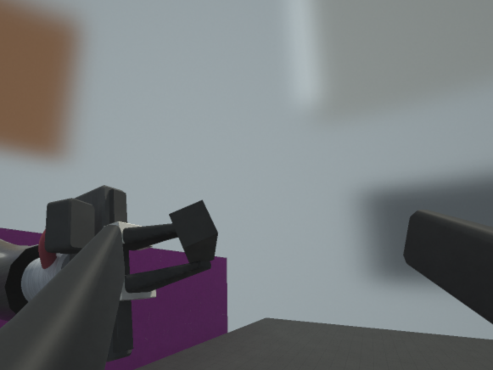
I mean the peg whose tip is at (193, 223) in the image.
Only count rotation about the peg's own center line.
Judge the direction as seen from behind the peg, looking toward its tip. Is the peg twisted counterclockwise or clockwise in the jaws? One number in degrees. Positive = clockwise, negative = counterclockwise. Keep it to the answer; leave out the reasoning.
17

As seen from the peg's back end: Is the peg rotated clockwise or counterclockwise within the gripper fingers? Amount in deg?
clockwise, 17 degrees

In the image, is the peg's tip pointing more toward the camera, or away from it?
toward

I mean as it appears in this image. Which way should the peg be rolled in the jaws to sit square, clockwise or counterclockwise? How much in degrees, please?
clockwise, 17 degrees
